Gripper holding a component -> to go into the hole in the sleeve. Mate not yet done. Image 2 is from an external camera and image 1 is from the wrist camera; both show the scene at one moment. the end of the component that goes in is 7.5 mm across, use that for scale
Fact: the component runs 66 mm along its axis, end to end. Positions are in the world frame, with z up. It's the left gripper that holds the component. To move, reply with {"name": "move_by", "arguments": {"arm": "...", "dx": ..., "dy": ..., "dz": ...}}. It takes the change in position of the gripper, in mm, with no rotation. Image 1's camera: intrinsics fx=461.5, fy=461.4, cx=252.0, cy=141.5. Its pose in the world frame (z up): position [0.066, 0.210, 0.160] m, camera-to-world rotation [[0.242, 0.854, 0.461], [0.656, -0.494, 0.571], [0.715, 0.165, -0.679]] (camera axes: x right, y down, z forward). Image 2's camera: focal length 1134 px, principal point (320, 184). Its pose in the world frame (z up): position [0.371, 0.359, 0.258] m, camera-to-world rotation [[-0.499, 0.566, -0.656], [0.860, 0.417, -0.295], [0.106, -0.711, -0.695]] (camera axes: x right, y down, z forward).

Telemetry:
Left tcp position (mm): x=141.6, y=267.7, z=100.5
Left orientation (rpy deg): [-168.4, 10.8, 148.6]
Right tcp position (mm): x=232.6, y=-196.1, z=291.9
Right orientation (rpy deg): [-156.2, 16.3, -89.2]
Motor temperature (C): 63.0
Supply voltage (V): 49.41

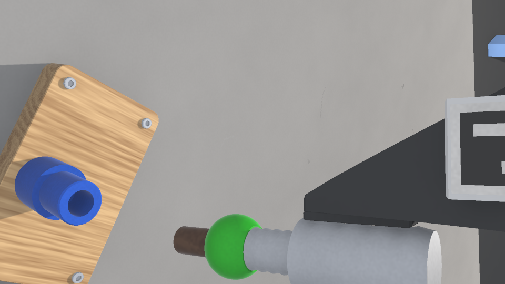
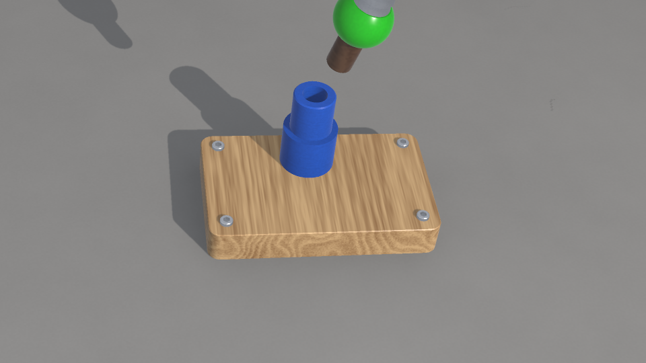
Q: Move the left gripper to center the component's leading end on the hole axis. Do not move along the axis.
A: {"name": "move_by", "arguments": {"arm": "left", "dx": -13.0, "dy": -12.1, "dz": 0.0}}
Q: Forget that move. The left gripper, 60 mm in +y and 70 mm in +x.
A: {"name": "move_by", "arguments": {"arm": "left", "dx": 70.0, "dy": 60.0, "dz": 0.0}}
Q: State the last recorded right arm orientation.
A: [-156.2, 16.3, -89.2]
